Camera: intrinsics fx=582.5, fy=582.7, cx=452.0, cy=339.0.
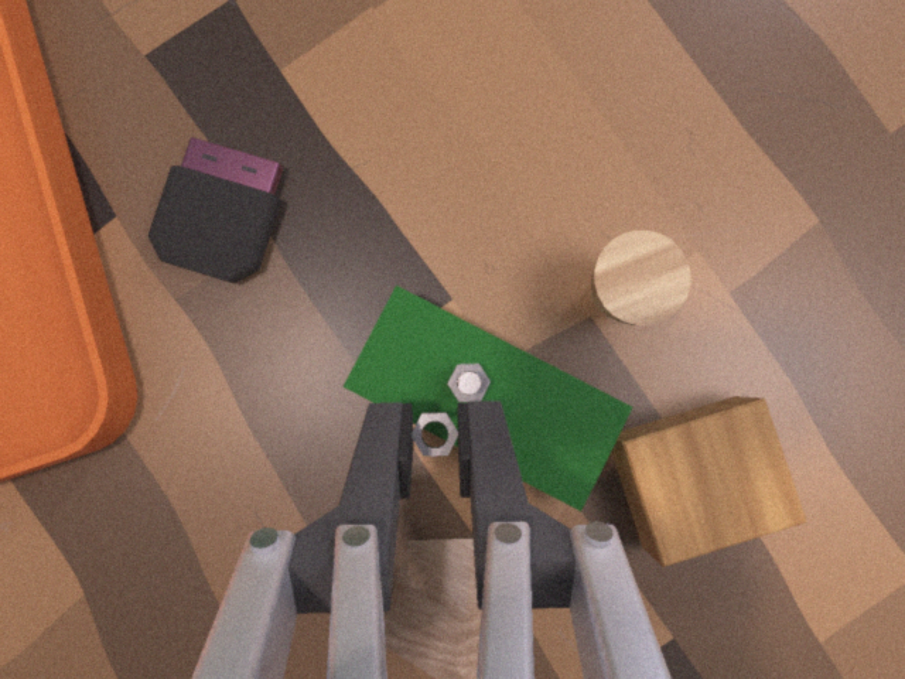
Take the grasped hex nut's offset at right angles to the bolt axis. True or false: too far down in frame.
True
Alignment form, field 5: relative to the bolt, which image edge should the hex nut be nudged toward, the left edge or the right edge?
Right edge
